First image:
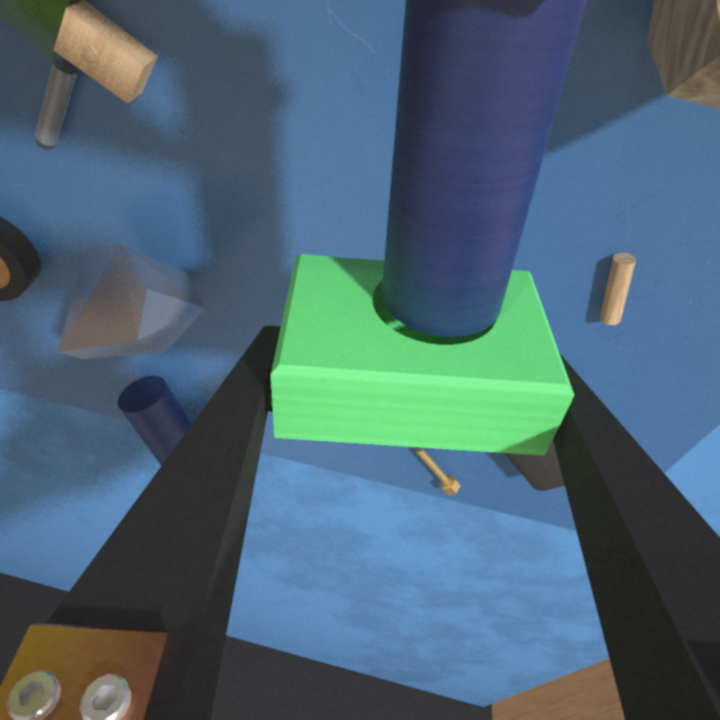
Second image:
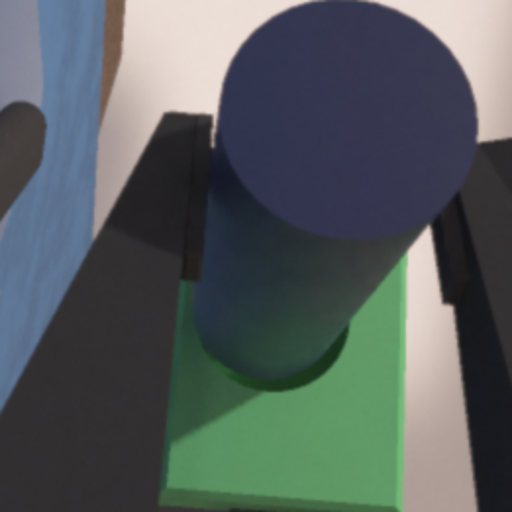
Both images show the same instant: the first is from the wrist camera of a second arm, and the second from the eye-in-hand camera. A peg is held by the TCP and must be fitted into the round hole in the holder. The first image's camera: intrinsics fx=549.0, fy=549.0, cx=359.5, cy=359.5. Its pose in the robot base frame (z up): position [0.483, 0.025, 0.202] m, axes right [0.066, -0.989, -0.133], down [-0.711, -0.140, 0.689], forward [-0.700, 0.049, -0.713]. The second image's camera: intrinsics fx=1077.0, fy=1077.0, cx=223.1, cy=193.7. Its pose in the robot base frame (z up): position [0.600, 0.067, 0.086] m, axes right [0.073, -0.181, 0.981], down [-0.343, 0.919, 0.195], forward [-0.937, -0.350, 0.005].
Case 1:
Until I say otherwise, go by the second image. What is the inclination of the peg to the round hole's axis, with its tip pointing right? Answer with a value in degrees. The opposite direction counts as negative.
-1

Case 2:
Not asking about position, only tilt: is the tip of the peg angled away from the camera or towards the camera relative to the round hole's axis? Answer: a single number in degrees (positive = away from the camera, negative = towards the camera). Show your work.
Tip at (265, 304)
50 mm back along its center line: (299, 227)
If it were straight, that would be at (294, 216)
The difference has a component of 8.1 px towards the camera
At about 6.57 px/mm, that's 8.1 / 6.57 = 1.2 mm
Its rear end leans asin(1.2 / 50) = 1° that way, so its tip points away from the camera
Answer: 1

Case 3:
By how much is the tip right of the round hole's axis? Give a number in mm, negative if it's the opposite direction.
-1.8

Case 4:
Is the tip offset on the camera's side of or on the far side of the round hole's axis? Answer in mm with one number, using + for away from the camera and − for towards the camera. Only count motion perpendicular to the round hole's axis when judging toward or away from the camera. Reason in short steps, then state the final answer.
The second image: tip at (265, 304), round hole at (272, 314)
The first image: tip at (441, 296), round hole at (434, 303)
Let g be the gap along the axis, d the offset away from the second image's camera, and s the offset to the right in the second image
s ≈ -1.8 mm
In the second image it looks 1.3 mm out along the axis: 0.26 g + 0.97 d + 0.02 s = 1.3
In the first image it looks 1.8 mm out along the axis: 0.81 g - 0.04 d - 0.58 s = 1.8
Solving: g = 1.0 mm, d = 1.1 mm
Answer: 1.1
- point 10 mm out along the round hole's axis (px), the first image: (441, 267)
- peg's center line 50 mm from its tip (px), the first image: (482, 61)
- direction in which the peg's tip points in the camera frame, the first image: [-0.04, 0.72, 0.69]
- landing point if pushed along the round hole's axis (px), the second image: (265, 306)
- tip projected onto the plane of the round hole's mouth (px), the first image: (440, 300)
